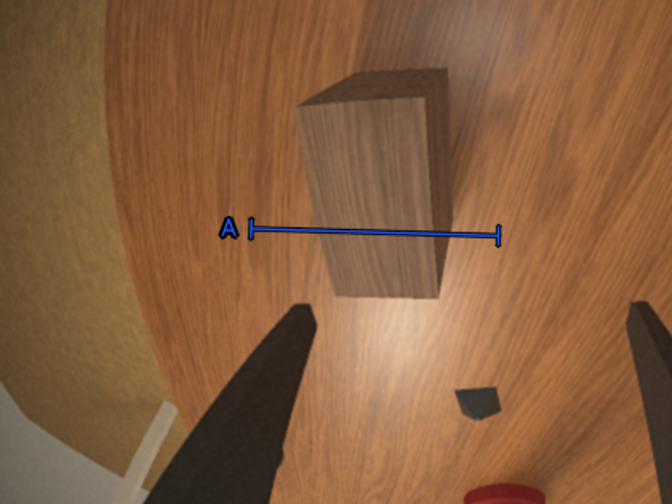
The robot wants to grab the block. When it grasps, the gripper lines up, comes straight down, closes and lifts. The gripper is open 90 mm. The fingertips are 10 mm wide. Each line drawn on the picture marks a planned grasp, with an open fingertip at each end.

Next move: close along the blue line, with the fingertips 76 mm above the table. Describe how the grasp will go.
The fingers miss it, and close on air.
